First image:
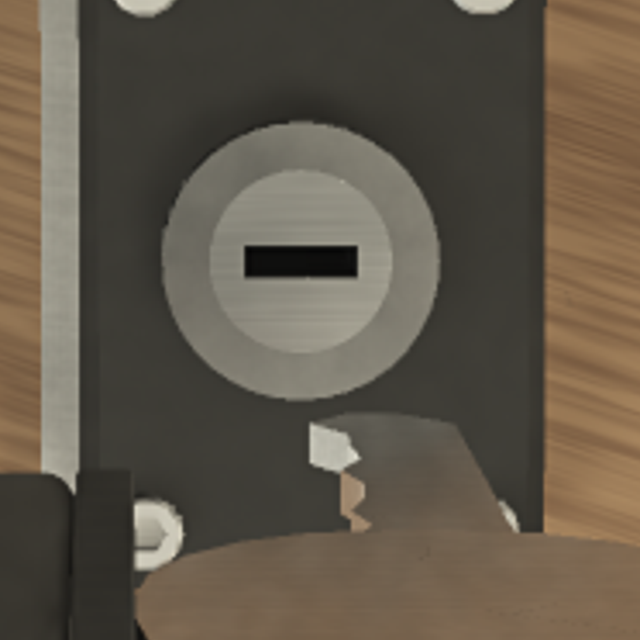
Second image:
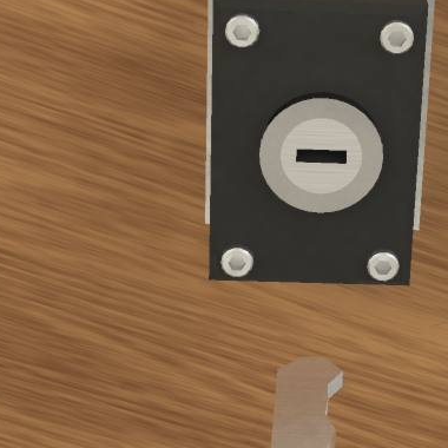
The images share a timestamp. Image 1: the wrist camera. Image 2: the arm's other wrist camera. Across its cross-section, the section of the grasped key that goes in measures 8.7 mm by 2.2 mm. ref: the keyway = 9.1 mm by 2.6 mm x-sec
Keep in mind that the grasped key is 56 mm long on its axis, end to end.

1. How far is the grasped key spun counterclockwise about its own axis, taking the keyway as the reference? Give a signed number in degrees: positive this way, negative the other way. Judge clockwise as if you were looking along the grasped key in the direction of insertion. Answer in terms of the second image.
0
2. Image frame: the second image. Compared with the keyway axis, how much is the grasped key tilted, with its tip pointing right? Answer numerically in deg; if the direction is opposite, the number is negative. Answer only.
0
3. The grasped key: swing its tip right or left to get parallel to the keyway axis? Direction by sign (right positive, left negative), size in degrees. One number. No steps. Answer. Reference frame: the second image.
0
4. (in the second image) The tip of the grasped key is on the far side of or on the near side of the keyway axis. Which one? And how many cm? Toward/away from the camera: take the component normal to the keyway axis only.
0.00 cm
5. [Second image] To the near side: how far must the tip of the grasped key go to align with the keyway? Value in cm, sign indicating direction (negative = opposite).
0.00
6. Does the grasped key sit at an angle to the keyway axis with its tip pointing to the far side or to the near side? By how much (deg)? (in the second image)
0°
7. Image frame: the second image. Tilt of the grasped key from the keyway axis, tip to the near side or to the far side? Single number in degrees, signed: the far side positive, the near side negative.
0
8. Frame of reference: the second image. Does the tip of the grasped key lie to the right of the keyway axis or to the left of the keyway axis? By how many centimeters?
0.00 cm
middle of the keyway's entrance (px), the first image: x=300, y=261
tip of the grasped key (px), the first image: x=371, y=432
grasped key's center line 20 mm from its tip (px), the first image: x=404, y=515
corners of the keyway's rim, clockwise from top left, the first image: x=244, y=245, x=357, y=245, x=357, y=277, x=244, y=277
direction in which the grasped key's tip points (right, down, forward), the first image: [0.01, -0.04, 1.00]
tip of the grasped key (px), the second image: x=313, y=364
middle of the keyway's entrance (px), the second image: x=321, y=156
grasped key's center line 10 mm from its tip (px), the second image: x=311, y=412
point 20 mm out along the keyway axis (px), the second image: x=319, y=203
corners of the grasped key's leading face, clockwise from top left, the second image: x=303, y=356, x=324, y=357, x=323, y=372, x=302, y=372
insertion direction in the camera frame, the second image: [-0.05, -0.28, 0.96]
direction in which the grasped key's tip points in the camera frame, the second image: [-0.05, -0.28, 0.96]
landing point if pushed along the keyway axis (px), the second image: x=321, y=156
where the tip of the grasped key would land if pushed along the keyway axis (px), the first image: x=300, y=261
